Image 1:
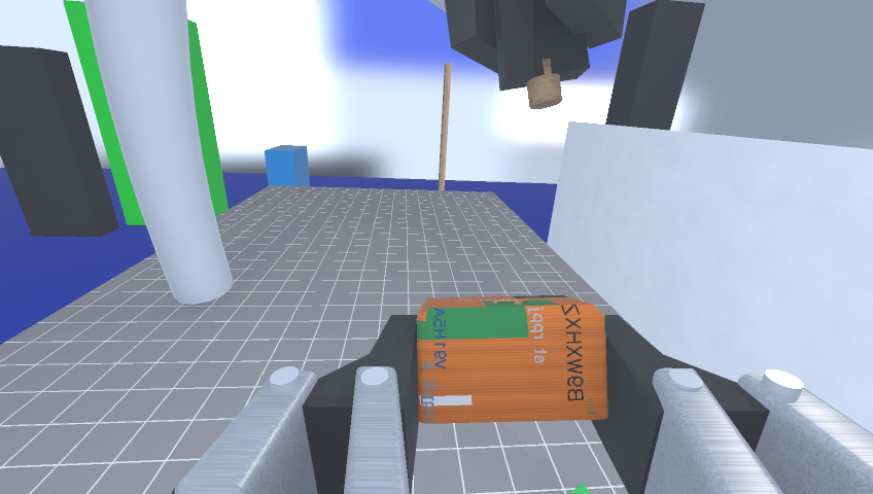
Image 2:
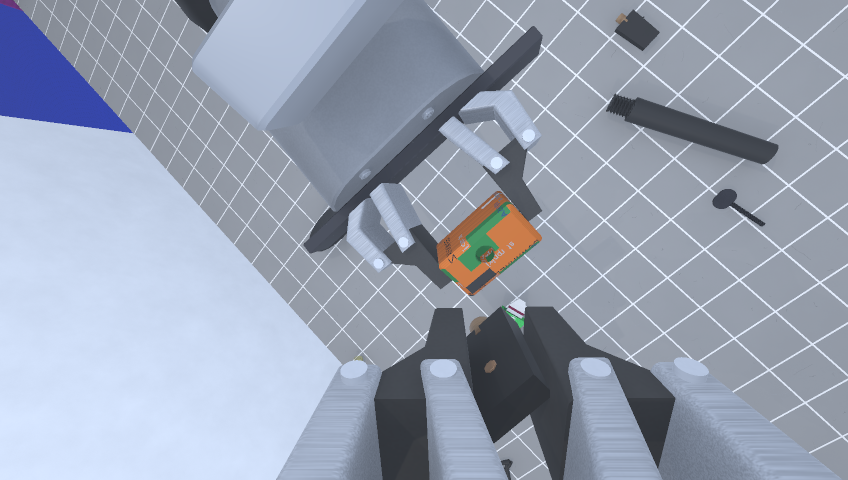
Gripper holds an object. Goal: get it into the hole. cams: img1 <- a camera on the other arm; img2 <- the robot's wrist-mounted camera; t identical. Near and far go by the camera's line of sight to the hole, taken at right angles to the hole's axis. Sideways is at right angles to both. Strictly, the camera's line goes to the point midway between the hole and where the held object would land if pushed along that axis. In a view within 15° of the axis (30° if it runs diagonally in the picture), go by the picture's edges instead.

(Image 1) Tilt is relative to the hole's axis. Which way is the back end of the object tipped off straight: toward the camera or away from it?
The back end is tipped toward the camera.
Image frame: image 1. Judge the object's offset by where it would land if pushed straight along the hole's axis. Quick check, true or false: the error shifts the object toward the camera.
True
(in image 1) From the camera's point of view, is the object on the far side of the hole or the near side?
The near side
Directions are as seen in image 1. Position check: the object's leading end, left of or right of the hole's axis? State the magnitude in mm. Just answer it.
Right, 9 mm
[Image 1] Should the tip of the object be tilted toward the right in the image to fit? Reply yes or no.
no
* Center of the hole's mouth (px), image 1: [509, 301]
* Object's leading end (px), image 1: [545, 105]
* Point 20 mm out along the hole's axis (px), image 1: [507, 214]
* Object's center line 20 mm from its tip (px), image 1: [534, 7]
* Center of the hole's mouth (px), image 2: [485, 254]
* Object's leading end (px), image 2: [481, 327]
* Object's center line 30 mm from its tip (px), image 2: [507, 394]
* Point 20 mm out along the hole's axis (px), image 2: [496, 279]
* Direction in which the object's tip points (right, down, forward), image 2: [-0.01, -0.20, 0.98]
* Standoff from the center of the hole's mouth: 43 mm
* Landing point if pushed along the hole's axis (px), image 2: [463, 260]
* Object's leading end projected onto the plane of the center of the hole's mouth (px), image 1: [551, 303]
